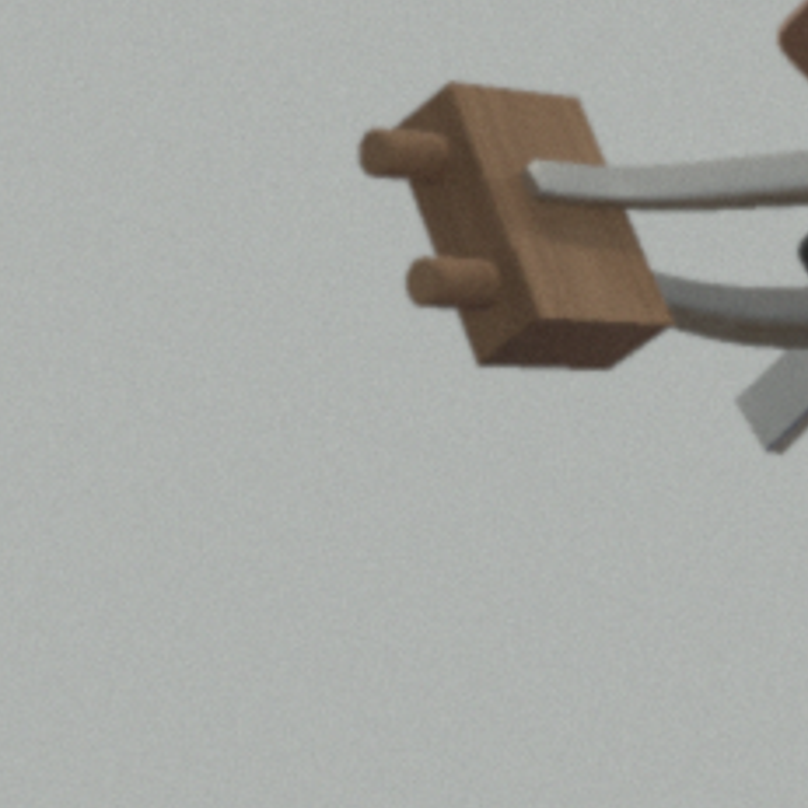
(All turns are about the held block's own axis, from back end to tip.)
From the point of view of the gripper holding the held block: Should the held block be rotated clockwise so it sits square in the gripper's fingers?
Yes
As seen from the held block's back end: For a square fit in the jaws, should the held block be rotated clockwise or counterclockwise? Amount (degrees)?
9.6° clockwise
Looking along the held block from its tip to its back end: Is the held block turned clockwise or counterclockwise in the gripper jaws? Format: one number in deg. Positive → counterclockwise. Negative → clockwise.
-9.6
